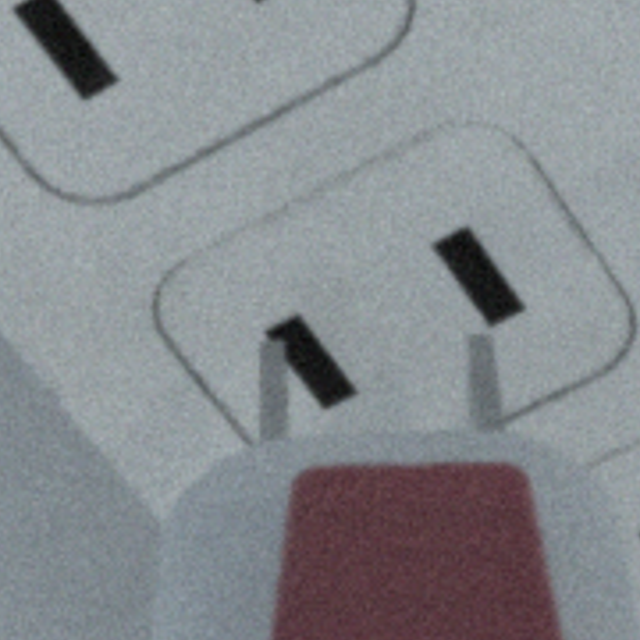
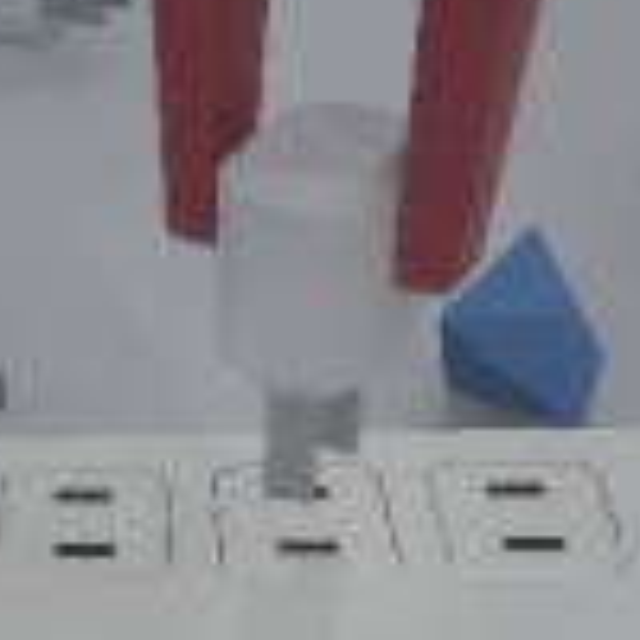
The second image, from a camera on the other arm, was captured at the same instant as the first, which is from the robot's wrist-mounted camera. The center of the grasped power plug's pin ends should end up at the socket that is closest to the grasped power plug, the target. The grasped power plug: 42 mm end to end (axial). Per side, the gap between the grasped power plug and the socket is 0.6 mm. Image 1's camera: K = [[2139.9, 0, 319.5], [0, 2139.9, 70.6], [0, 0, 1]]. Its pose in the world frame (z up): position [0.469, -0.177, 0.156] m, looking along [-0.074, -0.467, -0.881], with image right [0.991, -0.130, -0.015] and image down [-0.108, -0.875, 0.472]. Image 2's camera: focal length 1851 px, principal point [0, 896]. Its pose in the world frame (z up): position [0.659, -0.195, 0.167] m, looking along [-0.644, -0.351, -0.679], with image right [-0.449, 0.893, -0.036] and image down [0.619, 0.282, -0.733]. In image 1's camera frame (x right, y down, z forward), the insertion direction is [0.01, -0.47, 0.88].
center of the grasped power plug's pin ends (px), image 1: [376, 374]
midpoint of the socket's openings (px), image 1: [394, 320]
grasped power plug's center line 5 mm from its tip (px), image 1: [380, 425]
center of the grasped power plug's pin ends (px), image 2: [311, 473]
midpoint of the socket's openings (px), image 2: [303, 519]
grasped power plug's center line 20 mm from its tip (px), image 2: [319, 323]
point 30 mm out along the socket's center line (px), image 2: [322, 292]
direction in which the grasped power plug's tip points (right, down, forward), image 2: [0.07, 0.72, 0.69]
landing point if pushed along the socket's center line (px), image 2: [307, 515]
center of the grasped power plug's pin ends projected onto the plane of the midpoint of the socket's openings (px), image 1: [375, 320]
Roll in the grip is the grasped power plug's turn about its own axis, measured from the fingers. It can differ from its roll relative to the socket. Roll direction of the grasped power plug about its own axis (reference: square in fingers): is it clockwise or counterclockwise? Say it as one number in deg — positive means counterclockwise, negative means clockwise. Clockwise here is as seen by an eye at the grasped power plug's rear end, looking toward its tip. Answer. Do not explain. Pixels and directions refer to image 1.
0
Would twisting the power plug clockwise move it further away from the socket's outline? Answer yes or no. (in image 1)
Yes
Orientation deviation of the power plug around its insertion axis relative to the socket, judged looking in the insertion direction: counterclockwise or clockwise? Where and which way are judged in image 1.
clockwise
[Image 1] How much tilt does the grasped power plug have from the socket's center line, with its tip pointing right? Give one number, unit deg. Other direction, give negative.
-2
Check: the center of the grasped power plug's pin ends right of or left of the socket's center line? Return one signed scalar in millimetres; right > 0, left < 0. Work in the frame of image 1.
-1.2
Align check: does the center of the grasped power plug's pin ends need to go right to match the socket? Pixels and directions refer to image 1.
yes
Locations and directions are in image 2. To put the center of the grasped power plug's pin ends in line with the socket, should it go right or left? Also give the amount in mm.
0.5 mm left
